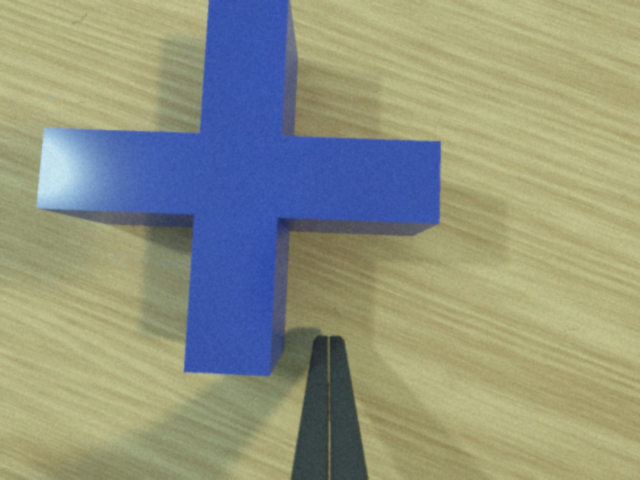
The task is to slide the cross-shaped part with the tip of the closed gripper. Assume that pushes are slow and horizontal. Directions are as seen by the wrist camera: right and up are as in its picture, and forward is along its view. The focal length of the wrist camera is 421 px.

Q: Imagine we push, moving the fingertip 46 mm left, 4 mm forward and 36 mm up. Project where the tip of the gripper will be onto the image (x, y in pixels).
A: (163, 207)

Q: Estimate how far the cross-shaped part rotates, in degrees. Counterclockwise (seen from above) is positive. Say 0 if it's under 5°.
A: -48

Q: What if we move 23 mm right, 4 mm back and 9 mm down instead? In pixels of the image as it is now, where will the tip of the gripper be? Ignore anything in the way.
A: (418, 379)

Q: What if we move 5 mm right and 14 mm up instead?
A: (348, 289)
